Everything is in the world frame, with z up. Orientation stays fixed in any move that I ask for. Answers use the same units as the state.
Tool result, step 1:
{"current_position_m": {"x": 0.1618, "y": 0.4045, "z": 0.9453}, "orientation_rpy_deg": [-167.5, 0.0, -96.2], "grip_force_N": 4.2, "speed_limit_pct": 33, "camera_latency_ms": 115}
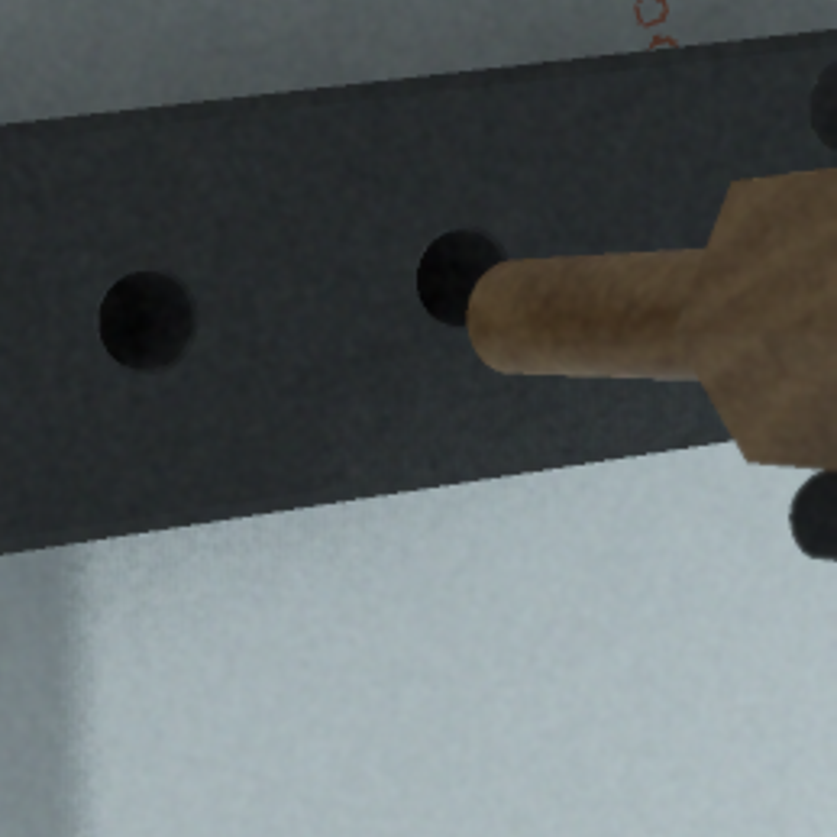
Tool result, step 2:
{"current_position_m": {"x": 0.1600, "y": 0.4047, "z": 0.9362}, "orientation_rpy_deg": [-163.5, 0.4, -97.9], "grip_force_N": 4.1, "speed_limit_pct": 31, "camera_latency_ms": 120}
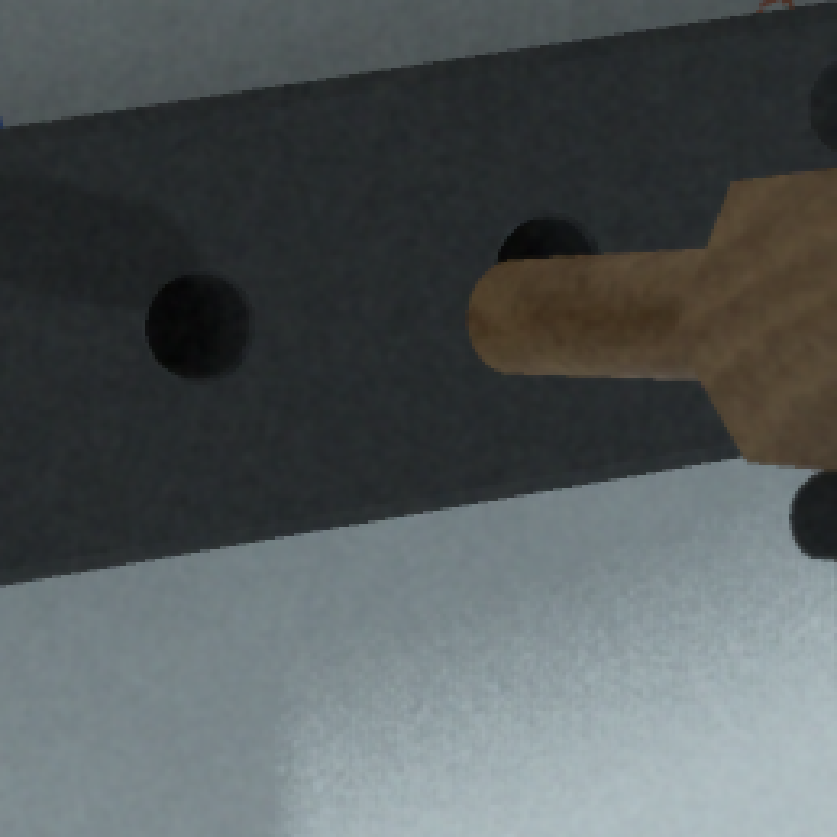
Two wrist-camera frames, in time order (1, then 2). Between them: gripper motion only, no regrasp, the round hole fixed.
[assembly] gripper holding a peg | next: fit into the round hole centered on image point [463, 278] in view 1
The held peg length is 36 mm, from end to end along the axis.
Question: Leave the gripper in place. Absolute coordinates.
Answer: {"x": 0.1600, "y": 0.4047, "z": 0.9362}
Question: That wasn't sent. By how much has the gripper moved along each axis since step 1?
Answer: {"x": -0.0018, "y": 0.0002, "z": -0.0091}
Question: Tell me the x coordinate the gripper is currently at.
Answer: 0.1600
